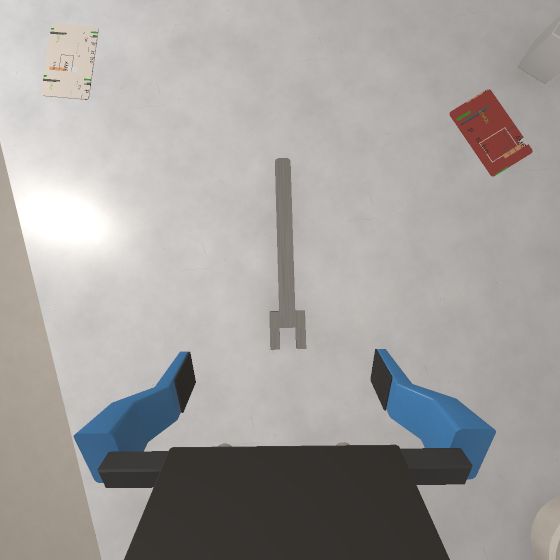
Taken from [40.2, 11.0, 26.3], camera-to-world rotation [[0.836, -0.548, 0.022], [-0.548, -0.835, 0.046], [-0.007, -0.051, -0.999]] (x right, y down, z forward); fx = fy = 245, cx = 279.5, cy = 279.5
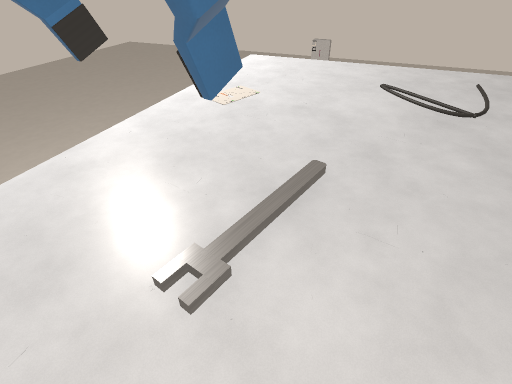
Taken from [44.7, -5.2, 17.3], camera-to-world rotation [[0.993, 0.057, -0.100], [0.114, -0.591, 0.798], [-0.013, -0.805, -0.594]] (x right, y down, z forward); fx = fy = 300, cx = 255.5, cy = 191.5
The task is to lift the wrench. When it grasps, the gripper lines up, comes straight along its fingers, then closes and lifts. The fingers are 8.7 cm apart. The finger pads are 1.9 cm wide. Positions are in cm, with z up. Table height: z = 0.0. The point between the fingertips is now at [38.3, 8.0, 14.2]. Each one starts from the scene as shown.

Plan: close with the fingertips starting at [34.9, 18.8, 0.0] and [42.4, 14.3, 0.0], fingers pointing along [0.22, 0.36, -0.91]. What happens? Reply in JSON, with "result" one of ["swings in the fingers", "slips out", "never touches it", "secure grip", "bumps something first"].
{"result": "bumps something first"}

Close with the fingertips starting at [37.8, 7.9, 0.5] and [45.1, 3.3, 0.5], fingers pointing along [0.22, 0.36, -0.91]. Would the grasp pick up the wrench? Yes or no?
No

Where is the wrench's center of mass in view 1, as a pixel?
[285, 261]

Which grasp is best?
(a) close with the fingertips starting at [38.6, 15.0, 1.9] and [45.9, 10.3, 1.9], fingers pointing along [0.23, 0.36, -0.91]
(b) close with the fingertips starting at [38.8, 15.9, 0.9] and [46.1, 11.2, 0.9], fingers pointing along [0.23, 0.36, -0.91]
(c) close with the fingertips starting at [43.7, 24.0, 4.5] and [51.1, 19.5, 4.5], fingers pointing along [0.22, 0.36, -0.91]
(b)

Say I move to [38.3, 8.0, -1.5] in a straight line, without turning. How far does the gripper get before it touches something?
About 13.8 cm

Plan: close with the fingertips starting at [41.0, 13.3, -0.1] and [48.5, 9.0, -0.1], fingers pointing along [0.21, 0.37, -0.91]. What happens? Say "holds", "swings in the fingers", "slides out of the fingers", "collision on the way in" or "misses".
collision on the way in
